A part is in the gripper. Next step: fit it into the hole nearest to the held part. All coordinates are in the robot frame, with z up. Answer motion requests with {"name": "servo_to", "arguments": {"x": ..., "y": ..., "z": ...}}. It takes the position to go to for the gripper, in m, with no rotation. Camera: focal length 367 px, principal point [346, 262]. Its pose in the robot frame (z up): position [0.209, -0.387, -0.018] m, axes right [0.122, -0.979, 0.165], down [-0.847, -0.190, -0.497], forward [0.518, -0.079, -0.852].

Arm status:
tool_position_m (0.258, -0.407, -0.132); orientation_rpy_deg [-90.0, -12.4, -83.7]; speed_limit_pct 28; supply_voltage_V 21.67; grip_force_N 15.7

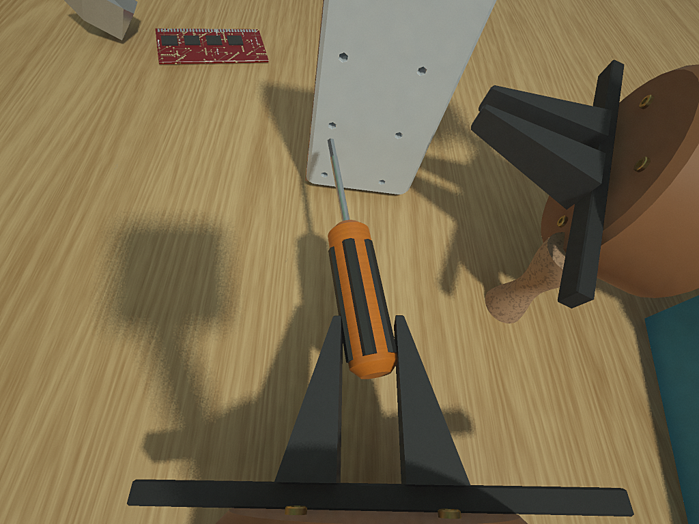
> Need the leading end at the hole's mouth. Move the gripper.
{"name": "servo_to", "arguments": {"x": 0.269, "y": -0.406, "z": -0.133}}
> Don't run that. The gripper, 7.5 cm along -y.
{"name": "servo_to", "arguments": {"x": 0.258, "y": -0.482, "z": -0.132}}
